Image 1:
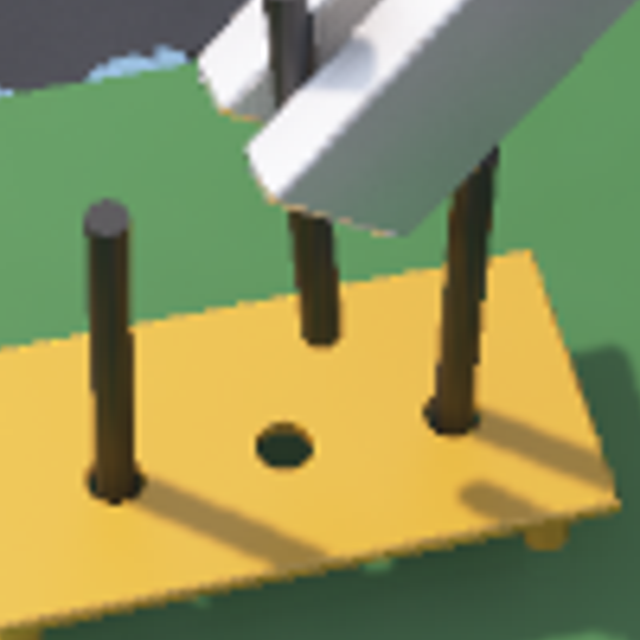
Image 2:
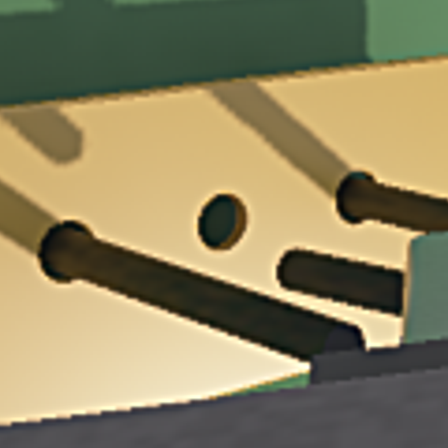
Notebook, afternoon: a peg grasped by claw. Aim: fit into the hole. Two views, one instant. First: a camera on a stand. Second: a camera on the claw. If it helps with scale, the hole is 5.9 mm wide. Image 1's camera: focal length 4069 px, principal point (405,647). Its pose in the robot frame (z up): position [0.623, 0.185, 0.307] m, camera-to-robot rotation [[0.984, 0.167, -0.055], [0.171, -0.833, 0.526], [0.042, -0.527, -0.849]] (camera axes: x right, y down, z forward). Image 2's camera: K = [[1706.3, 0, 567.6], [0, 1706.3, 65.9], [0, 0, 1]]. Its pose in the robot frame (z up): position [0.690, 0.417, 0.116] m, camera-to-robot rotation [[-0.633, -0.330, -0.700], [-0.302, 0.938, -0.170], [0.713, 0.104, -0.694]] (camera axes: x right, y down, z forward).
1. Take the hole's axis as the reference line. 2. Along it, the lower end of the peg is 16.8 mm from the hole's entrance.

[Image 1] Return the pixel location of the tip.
(322,331)
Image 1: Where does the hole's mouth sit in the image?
(285,446)
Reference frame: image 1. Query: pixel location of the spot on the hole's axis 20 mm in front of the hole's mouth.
(289,327)
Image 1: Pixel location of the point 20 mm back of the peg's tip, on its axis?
(309,210)
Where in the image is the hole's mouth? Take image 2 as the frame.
(222,222)
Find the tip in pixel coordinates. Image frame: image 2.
(293,269)
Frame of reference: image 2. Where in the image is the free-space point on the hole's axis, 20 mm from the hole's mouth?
(345,258)
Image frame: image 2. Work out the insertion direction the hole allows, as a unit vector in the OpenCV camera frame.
[-0.71, -0.10, 0.69]
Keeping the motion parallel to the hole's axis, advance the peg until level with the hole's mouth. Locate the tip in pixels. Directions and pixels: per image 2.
(192,238)
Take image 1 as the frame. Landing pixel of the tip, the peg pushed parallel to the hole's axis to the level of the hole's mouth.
(318,431)
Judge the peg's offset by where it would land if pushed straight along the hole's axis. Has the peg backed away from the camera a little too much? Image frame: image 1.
Yes
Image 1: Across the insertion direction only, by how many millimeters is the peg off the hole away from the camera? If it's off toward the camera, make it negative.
+2 mm
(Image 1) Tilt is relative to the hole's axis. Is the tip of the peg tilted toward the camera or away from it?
away
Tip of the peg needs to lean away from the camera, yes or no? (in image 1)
No
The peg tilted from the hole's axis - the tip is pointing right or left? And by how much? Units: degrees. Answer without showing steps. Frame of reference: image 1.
5° right
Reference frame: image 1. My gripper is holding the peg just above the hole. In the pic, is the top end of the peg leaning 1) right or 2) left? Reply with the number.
2
